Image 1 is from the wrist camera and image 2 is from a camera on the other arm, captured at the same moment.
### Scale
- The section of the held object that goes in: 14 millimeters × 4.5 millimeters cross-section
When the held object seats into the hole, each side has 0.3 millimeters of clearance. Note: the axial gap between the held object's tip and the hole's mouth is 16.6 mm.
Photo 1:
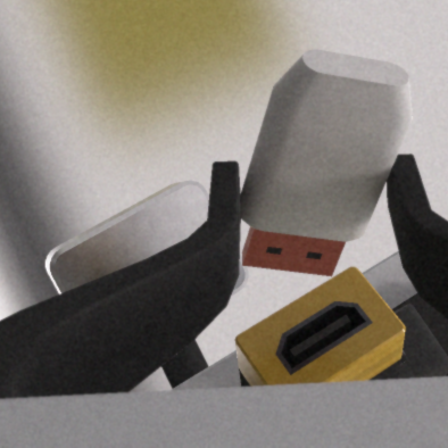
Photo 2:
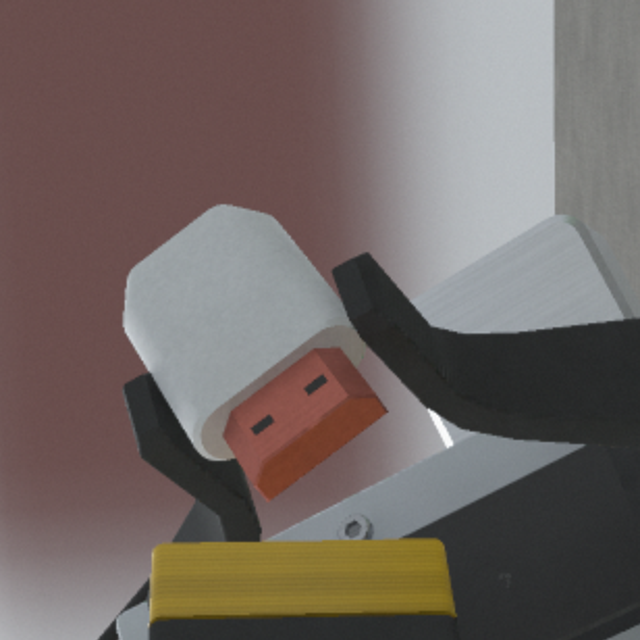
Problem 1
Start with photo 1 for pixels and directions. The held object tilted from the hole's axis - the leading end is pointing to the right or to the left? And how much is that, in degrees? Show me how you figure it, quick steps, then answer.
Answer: Leading end at (286, 261)
30 mm back along its center line: (340, 111)
If it were straight, that would be at (280, 139)
The difference has a component of 60.5 px to the right
At about 7.54 px/mm, that's 60.5 / 7.54 = 8.0 mm
Its back end leans asin(8.0 / 30) = 15° that way, so its leading end points to the left
Answer: 15 deg left

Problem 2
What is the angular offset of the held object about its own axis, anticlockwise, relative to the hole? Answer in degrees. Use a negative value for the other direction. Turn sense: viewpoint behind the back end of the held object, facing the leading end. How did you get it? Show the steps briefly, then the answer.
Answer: Across its leading end, its midline runs from (241, 255) to (330, 266)
Matched to the hole, that would run from (248, 274) to (321, 248)
So it's rolled about 31° clockwise
Answer: -31

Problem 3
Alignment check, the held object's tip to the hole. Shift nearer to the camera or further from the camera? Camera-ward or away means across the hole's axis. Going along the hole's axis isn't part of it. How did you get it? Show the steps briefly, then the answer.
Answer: Photo 1: leading end at (286, 261), hole at (320, 332)
Photo 2: leading end at (317, 444), hole at (298, 608)
Let g be the gap along the axis, d the offset away from photo 1's camera, and s the offset to the right in photo 1
s ≈ -5.2 mm
In photo 1 it looks 10.6 mm out along the axis: 0.46 g + 0.89 d + 0.03 s = 10.6
In photo 2 it looks 14.9 mm out along the axis: 0.63 g + 0.67 d - 0.39 s = 14.9
Solving: g = 16.8 mm, d = 3.4 mm
Answer: nearer

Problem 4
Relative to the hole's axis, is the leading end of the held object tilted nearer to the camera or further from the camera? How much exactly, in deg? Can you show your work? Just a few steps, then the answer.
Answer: Leading end at (286, 261)
30 mm back along its center line: (340, 111)
If it were straight, that would be at (280, 139)
The difference has a component of 35.3 px further from the camera
At about 5.84 px/mm, that's 35.3 / 5.84 = 6.0 mm
Its back end leans asin(6.0 / 30) = 12° that way, so its leading end points nearer to the camera
Answer: 12 deg nearer
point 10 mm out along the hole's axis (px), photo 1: (320, 302)
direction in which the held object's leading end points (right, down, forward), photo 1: [-0.26, 0.77, 0.58]
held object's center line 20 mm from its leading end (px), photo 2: (242, 335)
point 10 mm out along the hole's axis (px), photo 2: (293, 538)
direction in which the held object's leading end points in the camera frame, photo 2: [0.37, 0.59, -0.72]
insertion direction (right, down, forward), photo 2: [0.04, 0.61, -0.79]
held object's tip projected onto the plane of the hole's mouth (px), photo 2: (327, 553)
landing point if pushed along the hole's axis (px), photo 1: (288, 313)

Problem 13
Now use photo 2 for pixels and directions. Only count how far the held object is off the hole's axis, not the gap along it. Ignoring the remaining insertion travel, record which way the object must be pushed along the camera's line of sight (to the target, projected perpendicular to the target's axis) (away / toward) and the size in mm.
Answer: Away, 5.7 mm

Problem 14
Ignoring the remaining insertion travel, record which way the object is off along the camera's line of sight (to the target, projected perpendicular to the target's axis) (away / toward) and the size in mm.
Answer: Toward, 5.7 mm
